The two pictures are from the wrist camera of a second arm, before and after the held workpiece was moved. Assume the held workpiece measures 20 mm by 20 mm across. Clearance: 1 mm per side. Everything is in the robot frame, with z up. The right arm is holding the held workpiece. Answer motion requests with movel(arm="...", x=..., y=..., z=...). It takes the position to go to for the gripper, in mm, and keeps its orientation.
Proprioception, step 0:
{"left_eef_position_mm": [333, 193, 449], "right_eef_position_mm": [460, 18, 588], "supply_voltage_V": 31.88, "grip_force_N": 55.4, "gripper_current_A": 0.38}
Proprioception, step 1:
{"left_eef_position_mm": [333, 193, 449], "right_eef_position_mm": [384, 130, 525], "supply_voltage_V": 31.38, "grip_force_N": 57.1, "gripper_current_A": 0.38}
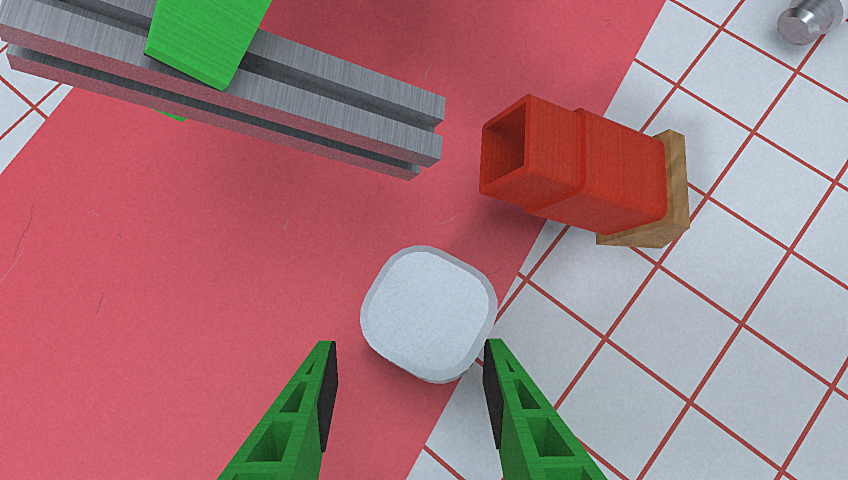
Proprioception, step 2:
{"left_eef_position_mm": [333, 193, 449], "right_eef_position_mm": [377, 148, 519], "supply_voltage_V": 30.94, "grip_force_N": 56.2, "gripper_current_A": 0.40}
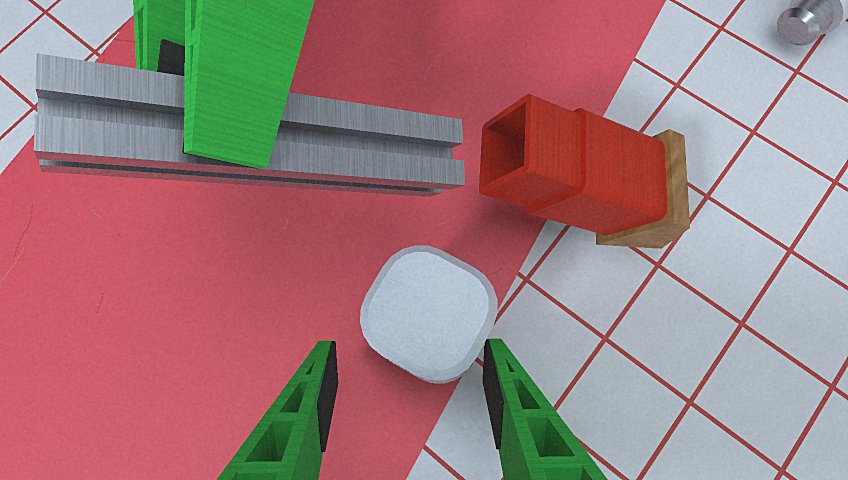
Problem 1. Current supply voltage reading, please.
30.94 V
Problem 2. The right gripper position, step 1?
[384, 130, 525]
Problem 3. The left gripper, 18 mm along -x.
movel(arm="left", x=315, y=193, z=449)
